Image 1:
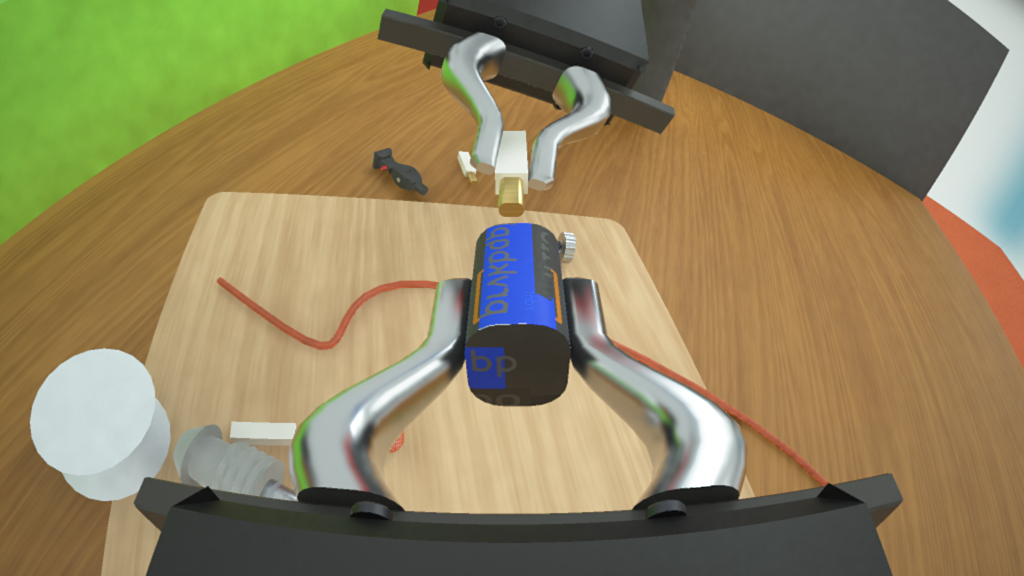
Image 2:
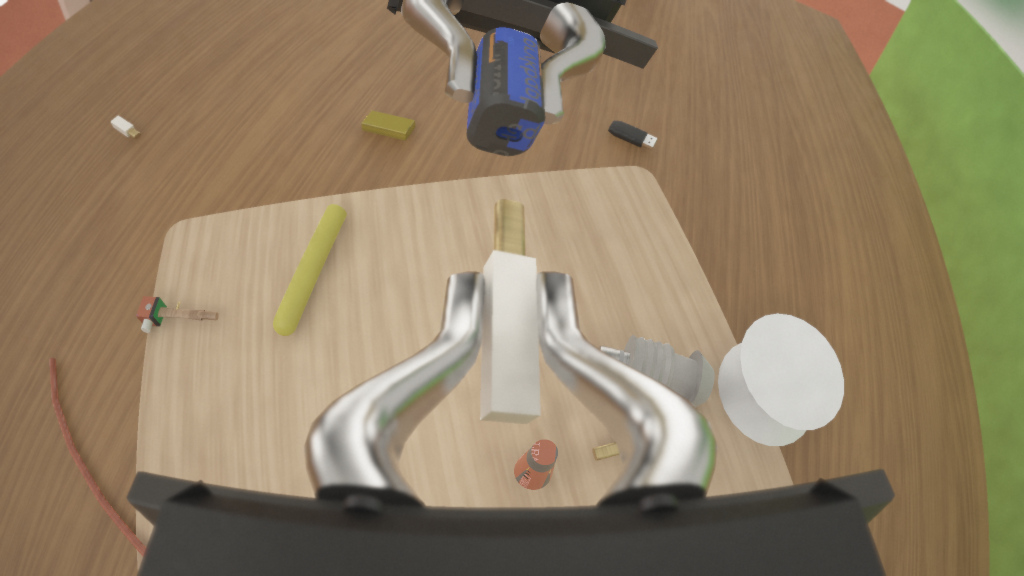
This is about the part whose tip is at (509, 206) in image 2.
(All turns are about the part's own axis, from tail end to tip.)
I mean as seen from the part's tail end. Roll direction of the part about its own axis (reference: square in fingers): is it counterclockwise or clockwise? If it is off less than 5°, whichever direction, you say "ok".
Clockwise
